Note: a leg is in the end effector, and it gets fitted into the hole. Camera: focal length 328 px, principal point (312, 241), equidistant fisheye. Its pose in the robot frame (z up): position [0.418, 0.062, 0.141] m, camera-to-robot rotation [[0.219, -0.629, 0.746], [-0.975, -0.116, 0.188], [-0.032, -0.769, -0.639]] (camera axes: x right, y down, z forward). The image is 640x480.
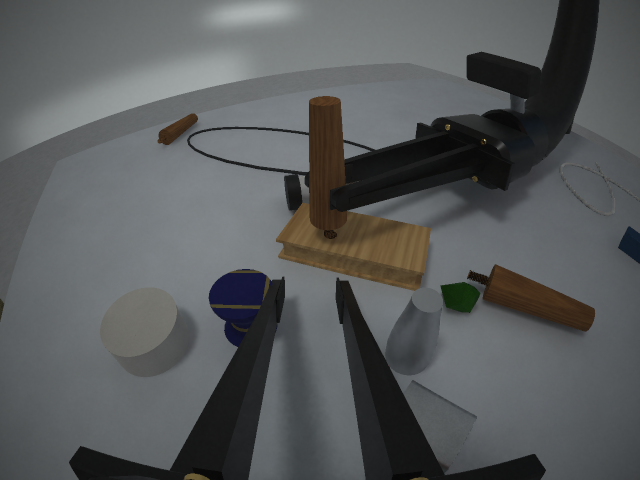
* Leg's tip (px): (328, 235)
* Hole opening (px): (330, 234)
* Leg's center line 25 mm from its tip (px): (328, 201)
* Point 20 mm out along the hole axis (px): (330, 207)
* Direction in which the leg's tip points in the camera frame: [0.05, 0.74, 0.68]
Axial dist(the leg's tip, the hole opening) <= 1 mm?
Yes
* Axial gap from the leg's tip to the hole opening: 0 mm
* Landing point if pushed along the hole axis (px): (328, 235)
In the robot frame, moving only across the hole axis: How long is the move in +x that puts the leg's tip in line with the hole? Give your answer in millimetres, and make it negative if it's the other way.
1
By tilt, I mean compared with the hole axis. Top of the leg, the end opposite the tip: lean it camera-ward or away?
Away
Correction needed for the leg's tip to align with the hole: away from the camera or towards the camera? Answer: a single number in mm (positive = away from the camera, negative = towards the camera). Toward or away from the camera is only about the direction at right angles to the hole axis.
1
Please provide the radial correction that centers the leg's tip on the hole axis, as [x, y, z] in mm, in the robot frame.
[0.9, -1.0, 0.0]
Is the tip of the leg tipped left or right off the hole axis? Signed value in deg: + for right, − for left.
1
